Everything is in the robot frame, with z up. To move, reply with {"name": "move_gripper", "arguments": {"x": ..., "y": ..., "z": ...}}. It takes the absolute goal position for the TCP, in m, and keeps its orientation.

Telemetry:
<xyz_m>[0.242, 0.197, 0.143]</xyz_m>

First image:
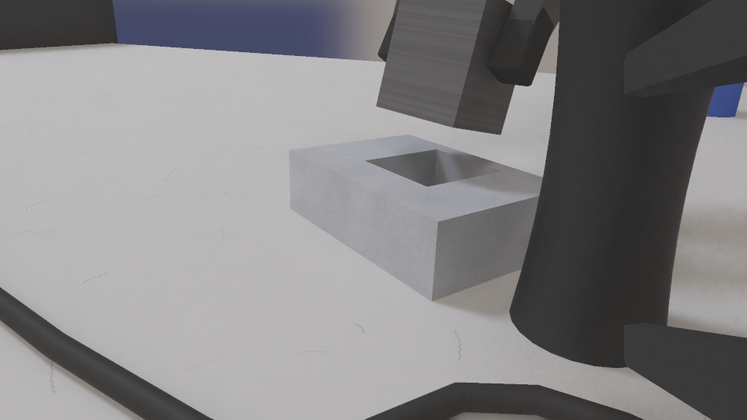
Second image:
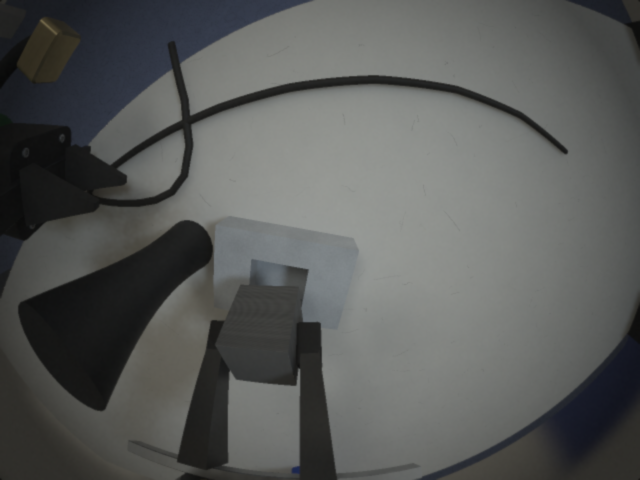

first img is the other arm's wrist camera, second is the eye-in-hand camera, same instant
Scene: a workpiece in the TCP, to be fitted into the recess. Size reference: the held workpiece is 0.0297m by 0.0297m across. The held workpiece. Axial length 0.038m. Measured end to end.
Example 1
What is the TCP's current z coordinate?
0.143
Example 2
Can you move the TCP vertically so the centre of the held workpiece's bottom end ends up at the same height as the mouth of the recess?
{"name": "move_gripper", "arguments": {"x": 0.242, "y": 0.197, "z": 0.129}}
